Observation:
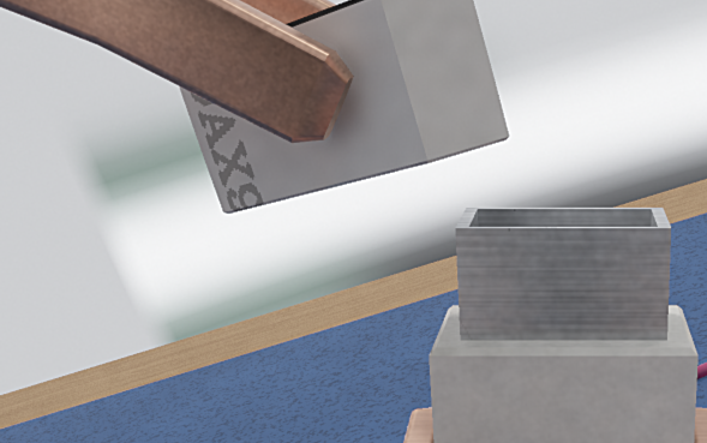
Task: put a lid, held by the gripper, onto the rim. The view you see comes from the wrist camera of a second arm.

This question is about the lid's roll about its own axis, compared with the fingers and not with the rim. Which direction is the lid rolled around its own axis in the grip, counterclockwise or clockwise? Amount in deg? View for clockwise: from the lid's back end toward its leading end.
25° clockwise
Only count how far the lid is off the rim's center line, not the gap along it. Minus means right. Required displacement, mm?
-18.3 mm
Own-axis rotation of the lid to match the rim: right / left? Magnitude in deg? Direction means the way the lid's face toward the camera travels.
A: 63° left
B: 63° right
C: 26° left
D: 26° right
D
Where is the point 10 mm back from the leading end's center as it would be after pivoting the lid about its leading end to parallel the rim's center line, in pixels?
(358, 64)
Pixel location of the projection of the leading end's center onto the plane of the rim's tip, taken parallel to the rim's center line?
(370, 223)
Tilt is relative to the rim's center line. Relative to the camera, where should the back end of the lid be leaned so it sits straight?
Toward the camera
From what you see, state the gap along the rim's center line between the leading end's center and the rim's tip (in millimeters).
4.3
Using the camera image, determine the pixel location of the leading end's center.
(367, 177)
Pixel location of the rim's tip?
(563, 217)
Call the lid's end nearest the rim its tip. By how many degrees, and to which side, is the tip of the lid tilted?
14° to the right
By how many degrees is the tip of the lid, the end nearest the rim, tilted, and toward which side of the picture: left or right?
14° to the right
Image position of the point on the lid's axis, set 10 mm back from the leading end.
(333, 68)
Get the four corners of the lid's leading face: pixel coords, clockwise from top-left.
(223, 215), (319, 188), (510, 139), (428, 164)
